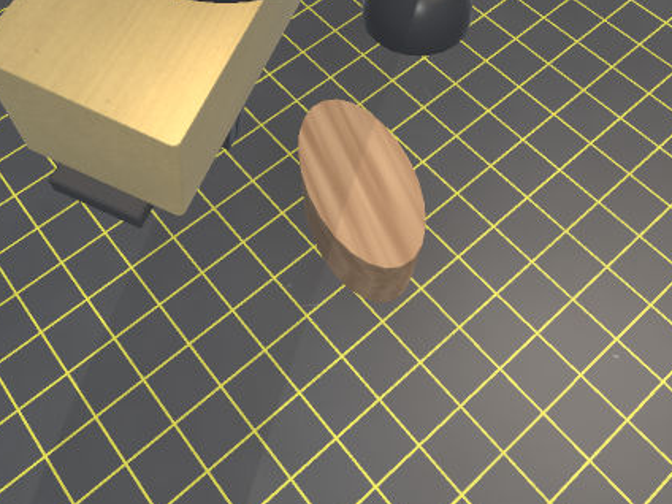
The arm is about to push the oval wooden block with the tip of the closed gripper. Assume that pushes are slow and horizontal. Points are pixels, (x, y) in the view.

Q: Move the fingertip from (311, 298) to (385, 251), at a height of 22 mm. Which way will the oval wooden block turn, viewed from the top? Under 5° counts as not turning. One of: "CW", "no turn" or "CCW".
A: CCW
